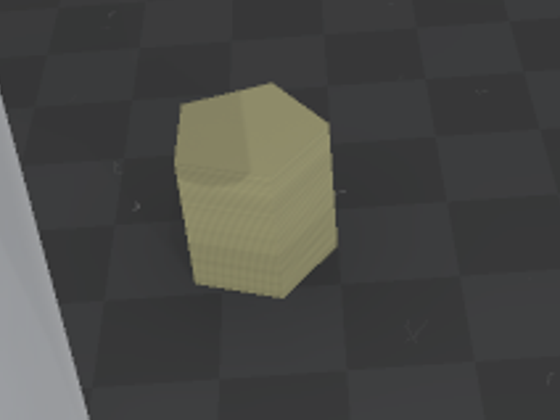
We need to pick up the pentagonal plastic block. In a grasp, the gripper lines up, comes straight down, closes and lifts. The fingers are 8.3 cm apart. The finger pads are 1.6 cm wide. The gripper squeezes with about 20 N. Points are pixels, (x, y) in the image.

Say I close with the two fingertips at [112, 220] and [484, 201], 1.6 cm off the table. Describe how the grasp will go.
It's held firmly, and lifts cleanly.
